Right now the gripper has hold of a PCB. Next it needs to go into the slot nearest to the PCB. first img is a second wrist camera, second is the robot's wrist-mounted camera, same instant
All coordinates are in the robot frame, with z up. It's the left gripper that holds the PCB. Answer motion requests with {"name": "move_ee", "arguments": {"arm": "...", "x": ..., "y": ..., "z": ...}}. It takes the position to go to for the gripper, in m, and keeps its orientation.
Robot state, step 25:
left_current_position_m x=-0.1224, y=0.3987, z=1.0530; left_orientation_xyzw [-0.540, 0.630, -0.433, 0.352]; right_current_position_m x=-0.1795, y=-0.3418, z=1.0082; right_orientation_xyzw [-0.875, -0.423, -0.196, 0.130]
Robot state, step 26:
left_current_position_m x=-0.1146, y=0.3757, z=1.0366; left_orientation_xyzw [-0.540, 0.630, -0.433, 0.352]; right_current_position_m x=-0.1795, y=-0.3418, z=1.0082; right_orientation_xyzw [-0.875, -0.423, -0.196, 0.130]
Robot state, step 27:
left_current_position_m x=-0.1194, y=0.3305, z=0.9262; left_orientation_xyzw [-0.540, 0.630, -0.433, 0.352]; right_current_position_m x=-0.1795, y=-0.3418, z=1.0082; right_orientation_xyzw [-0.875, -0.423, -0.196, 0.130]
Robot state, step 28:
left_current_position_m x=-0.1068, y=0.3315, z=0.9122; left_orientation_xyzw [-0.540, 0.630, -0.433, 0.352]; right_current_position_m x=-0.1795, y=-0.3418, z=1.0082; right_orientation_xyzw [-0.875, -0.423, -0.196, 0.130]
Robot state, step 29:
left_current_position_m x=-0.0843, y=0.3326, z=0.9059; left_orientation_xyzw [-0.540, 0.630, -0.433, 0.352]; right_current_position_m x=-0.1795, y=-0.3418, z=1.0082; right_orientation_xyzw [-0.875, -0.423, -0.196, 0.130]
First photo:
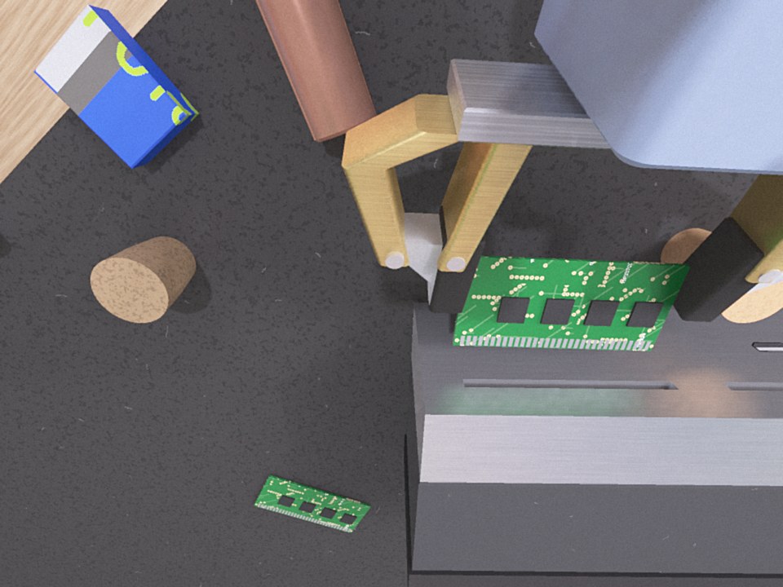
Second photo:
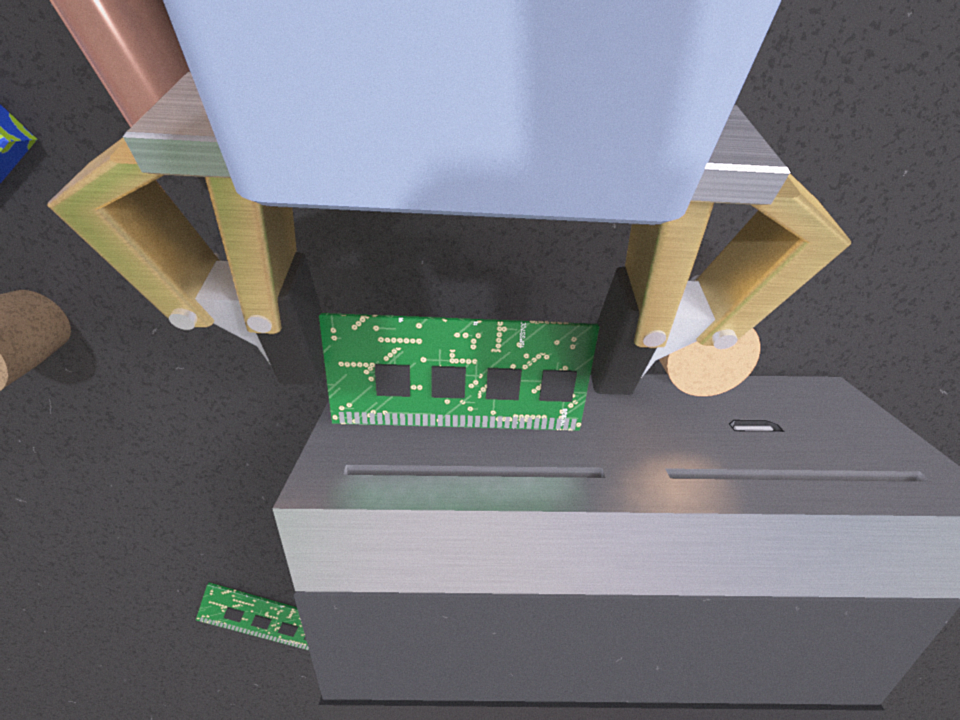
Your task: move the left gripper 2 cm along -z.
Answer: {"name": "move_ee", "arguments": {"arm": "left", "x": -0.0843, "y": 0.3326, "z": 0.8859}}
